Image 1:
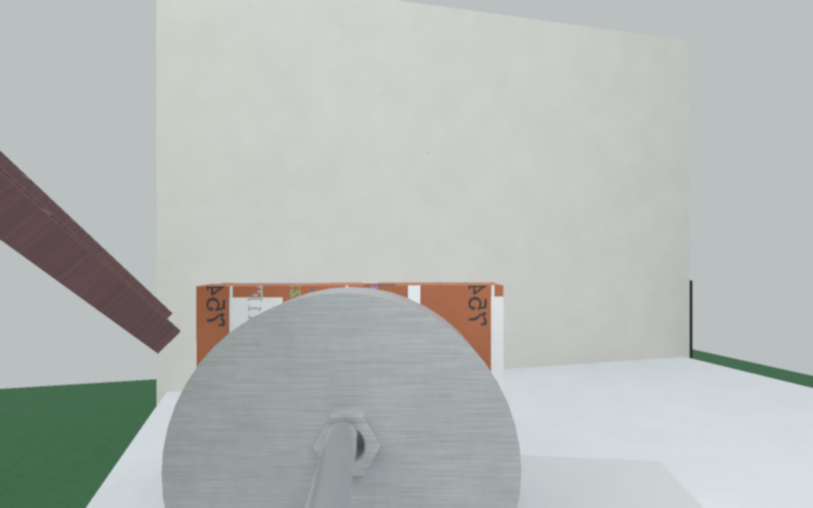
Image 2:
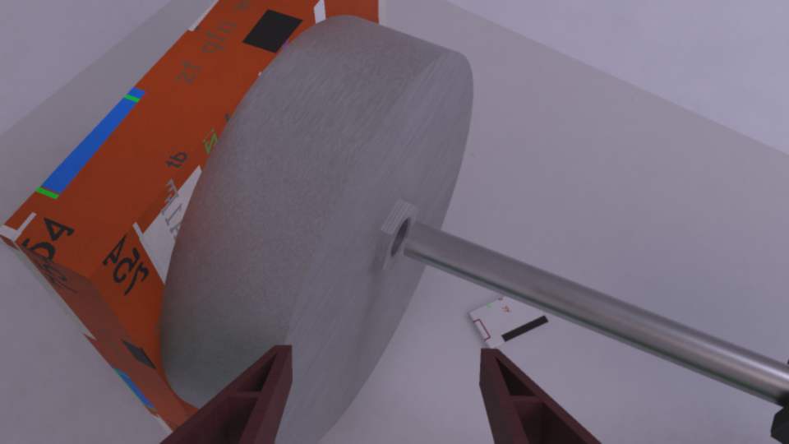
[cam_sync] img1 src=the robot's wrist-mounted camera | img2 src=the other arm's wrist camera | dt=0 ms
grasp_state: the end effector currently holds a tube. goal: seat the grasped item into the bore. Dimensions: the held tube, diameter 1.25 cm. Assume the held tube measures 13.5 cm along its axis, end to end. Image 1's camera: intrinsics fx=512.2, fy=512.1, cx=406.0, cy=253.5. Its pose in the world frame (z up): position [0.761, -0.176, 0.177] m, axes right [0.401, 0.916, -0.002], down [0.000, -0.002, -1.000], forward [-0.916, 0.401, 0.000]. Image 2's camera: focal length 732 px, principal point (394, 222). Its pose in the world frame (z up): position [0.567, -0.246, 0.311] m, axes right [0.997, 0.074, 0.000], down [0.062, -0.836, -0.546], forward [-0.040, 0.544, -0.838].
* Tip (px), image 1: (342, 437)
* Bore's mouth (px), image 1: (346, 446)
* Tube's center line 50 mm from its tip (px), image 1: (329, 496)
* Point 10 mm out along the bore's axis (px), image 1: (344, 455)
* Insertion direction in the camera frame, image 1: [-0.02, 0.00, 1.00]
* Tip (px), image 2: (411, 238)
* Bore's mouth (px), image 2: (401, 238)
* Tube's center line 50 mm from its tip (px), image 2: (554, 294)
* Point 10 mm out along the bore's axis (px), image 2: (427, 249)
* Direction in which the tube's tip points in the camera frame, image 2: [-0.91, -0.35, 0.23]
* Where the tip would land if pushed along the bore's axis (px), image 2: (399, 233)
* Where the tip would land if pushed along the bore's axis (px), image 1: (343, 433)

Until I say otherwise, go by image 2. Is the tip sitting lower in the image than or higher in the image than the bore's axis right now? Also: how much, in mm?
Higher, 1.3 mm

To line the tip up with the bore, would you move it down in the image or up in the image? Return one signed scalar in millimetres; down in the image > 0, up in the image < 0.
1.3

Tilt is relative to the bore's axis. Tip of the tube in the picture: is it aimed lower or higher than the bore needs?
lower

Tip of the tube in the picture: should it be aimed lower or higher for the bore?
higher

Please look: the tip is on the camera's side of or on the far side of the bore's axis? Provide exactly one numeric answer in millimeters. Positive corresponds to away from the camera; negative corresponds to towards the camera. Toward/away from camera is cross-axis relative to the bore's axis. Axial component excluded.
-5.2

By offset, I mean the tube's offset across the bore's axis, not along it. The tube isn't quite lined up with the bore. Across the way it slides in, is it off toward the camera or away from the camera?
toward

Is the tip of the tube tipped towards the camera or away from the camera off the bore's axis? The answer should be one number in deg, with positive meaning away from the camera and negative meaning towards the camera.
-0.9

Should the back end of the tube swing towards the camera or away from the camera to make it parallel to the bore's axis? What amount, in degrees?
Towards, 0.9°
